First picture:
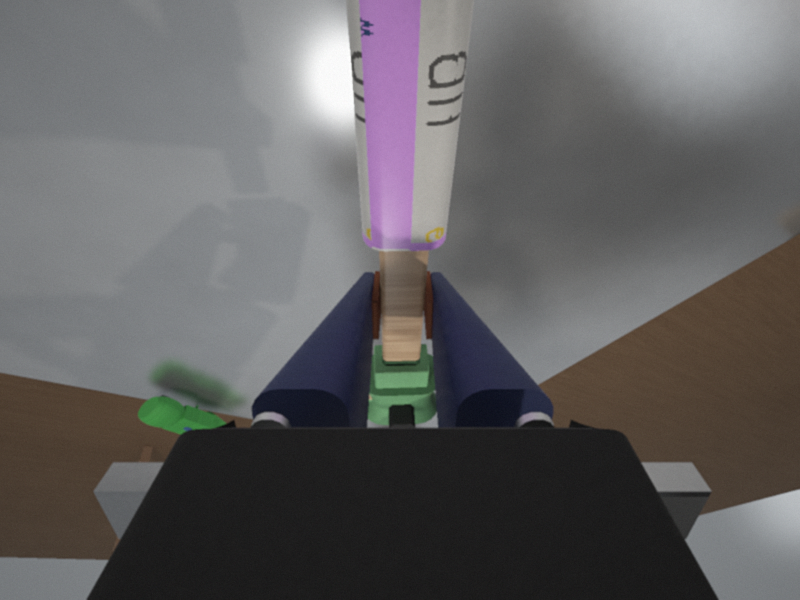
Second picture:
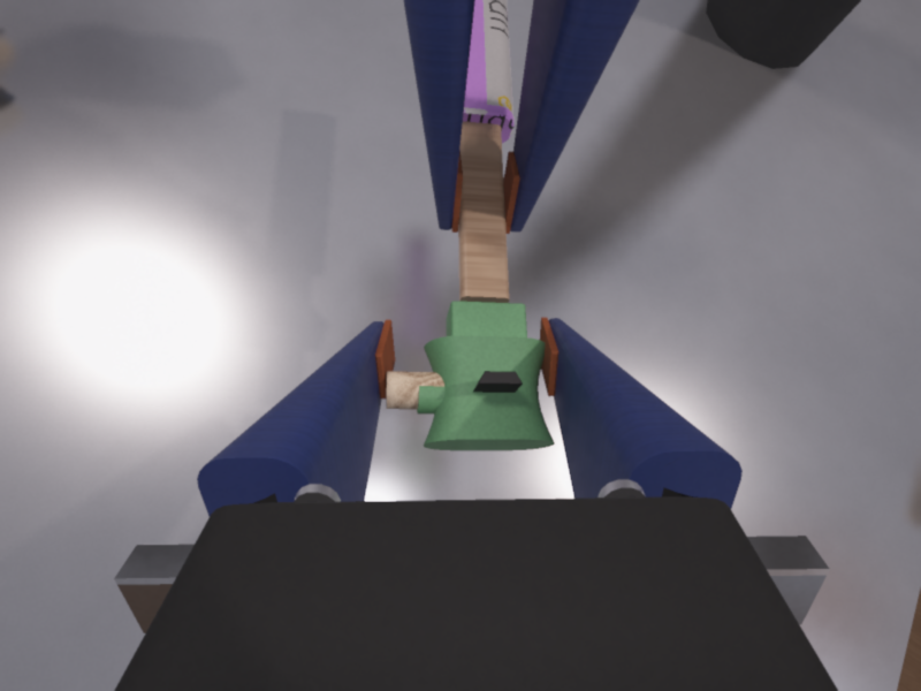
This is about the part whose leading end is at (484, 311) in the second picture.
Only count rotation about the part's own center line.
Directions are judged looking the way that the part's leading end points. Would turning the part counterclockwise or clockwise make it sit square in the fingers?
Counterclockwise
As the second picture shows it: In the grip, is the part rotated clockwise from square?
Yes
